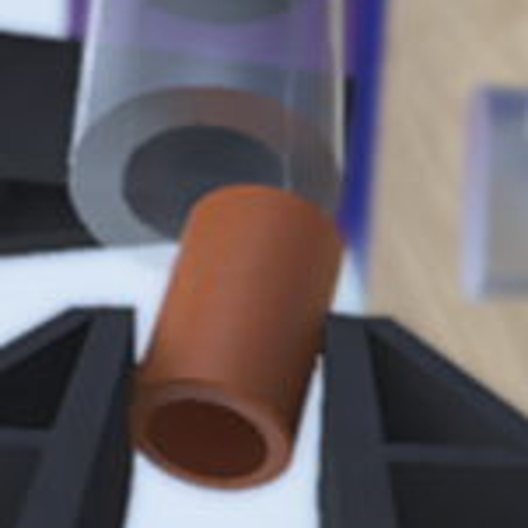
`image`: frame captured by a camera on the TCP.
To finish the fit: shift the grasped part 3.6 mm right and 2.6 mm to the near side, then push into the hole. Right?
Not yet. That move goes the wrong way. Swing the grasped part's back end 11° right, pivoting on its tip. Move the grasped part 3.6 mm left and 2.6 mm to the near side. Then guide it straight in.
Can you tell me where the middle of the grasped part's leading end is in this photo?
(265, 244)
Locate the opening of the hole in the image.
(204, 187)
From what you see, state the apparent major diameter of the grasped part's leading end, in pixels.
163 px
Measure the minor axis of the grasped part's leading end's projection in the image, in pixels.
110 px
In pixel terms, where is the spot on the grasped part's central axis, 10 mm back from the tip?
(226, 374)
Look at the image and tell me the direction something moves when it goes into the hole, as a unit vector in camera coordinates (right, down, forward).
[0.05, -0.75, 0.66]
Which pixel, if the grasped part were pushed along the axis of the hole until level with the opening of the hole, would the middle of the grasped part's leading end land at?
(266, 221)
